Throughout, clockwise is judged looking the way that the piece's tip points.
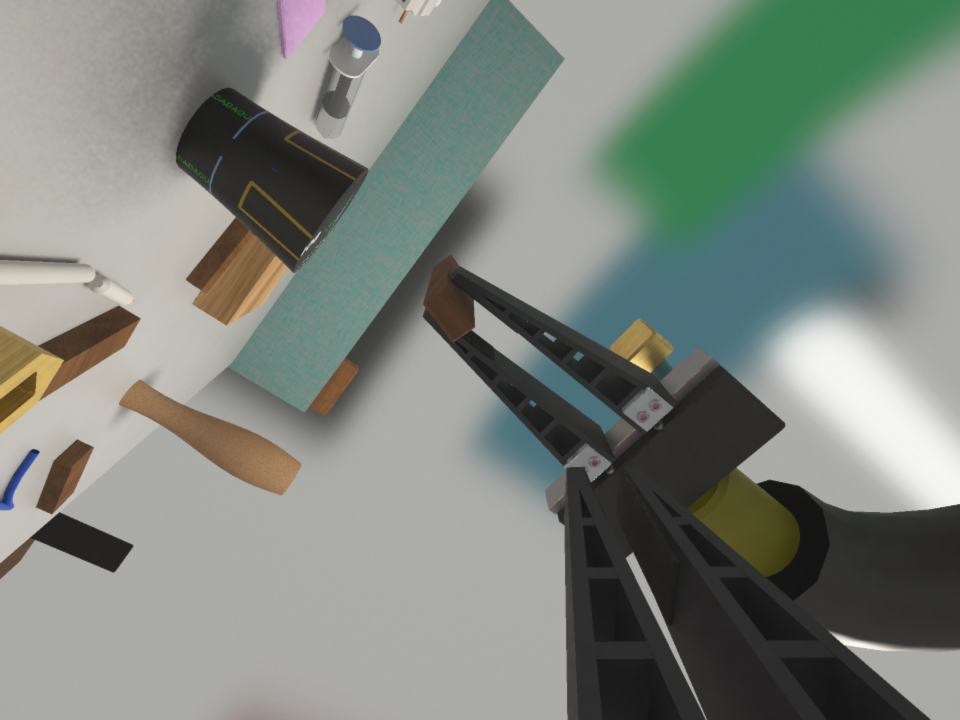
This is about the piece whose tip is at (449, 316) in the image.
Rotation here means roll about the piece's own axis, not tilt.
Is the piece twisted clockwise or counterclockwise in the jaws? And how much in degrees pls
Counterclockwise, 16°
